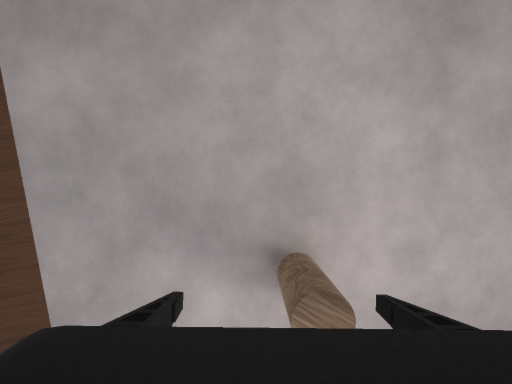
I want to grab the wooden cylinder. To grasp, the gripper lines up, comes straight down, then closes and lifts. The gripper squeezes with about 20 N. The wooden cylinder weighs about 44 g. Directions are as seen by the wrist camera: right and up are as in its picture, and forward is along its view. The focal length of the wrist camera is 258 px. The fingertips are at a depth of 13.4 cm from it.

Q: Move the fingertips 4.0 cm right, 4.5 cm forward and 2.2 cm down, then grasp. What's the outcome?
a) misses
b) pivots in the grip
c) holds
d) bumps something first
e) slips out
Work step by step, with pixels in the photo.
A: Open fingertips: (259, 304) and (403, 306)
Their height above the table: 3.7 cm
Way in: clear.
The fingers overlap it by 4.1 cm from their tips.
Width at the pads: 3.0 cm
Once gripped, the pads press on it about 10° from head-on.
Weight: about 44 g
Center of mass: (307, 292), 1.0 cm horizontally from the middle of where it's gripped
The pads can hold that.
Answer: c
